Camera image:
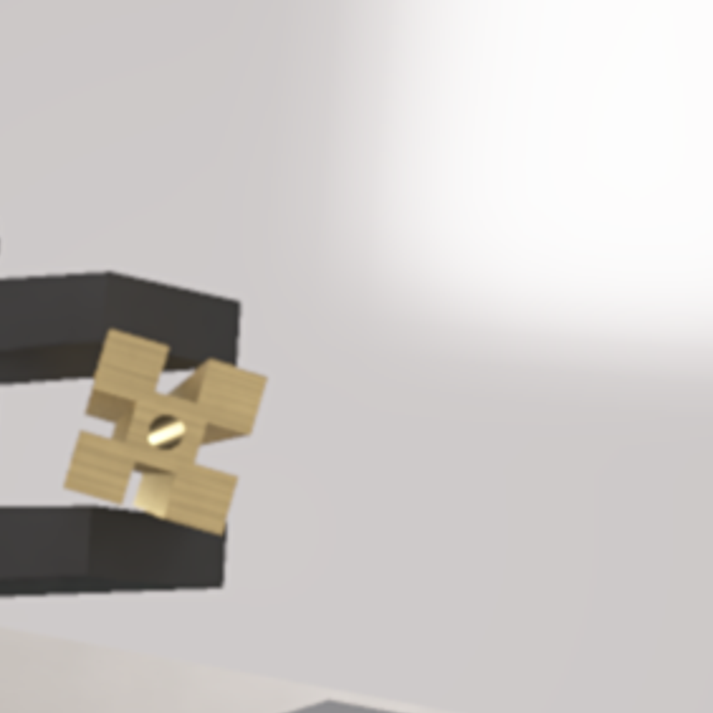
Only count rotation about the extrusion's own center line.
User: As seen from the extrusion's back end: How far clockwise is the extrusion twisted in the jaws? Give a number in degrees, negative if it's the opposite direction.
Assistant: -12
